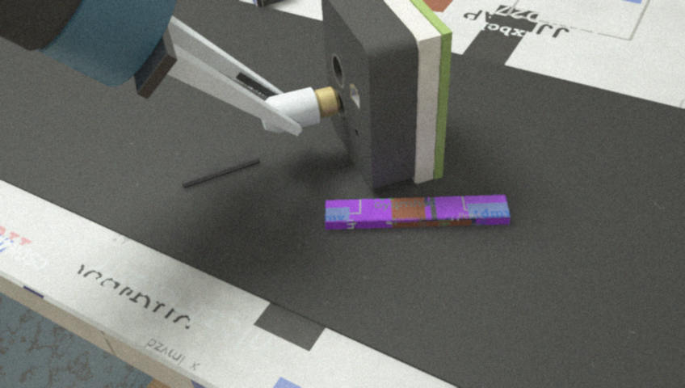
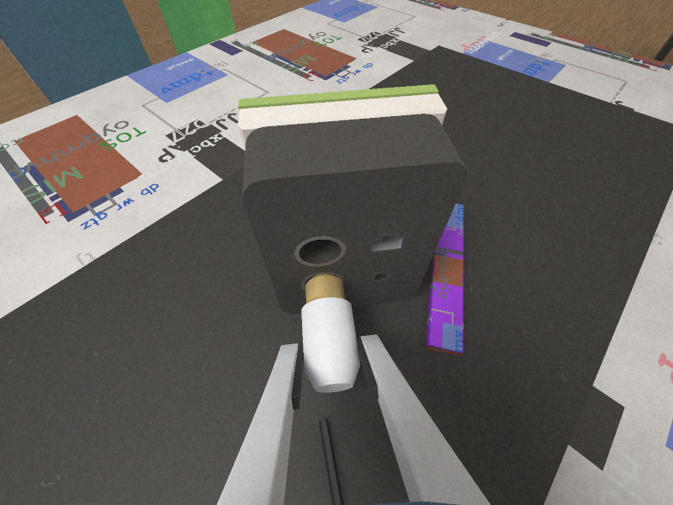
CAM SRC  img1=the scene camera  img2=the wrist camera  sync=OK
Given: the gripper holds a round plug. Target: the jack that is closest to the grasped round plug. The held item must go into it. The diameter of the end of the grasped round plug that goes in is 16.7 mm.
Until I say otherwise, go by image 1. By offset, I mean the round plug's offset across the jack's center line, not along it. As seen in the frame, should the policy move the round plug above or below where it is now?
Below

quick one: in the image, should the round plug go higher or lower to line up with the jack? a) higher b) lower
b

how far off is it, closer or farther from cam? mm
closer, 4.1 mm

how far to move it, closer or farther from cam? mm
farther, 4.1 mm

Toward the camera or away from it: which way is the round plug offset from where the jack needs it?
Toward
